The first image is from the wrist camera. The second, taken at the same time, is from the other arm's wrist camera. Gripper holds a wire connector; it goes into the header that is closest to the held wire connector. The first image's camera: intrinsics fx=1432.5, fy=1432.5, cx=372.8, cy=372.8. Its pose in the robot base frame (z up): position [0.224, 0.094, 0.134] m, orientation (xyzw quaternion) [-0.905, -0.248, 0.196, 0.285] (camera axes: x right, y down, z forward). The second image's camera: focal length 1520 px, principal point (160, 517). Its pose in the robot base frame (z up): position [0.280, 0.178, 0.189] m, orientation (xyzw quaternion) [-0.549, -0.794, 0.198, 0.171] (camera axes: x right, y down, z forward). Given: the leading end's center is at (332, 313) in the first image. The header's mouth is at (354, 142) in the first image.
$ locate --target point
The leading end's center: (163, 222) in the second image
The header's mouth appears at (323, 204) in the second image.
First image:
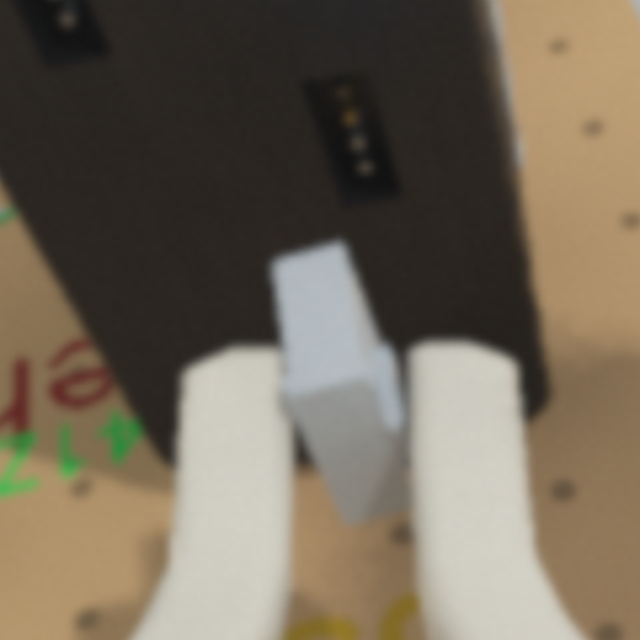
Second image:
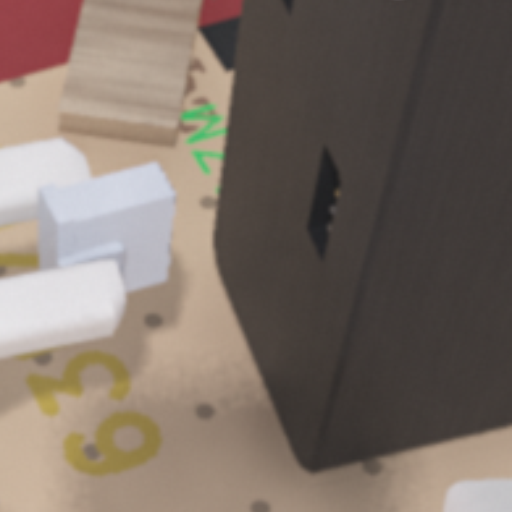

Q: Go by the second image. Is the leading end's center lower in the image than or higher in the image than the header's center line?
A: higher
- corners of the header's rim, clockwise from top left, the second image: (324, 142), (341, 178), (322, 263), (306, 228)
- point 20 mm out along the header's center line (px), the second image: (166, 236)
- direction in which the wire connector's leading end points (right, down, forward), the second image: [0.92, -0.30, 0.26]
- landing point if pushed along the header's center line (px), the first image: (329, 149)
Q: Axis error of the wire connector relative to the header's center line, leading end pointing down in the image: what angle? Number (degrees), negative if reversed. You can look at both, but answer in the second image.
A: -4
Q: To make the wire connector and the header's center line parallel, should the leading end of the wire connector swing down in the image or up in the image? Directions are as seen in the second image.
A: down
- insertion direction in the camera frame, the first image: [-0.03, -0.77, 0.63]
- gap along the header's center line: 19.6 mm
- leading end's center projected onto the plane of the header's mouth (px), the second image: (316, 191)
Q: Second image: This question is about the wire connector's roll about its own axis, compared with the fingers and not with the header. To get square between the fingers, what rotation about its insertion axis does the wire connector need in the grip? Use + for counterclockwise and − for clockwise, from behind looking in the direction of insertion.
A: -13°
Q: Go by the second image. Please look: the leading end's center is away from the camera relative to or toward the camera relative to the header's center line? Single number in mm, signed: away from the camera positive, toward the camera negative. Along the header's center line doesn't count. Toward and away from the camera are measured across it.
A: 1.7
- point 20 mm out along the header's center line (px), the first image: (361, 309)
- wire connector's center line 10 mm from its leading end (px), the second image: (86, 243)
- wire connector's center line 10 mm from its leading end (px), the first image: (347, 406)
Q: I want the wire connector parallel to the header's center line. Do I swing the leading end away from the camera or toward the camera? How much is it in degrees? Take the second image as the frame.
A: 5 degrees toward
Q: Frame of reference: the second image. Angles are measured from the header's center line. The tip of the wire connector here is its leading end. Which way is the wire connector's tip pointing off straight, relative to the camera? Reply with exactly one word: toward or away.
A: away
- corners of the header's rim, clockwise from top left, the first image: (300, 82), (367, 69), (403, 197), (342, 208)
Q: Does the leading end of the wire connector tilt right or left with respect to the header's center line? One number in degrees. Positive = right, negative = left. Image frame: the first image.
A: -6
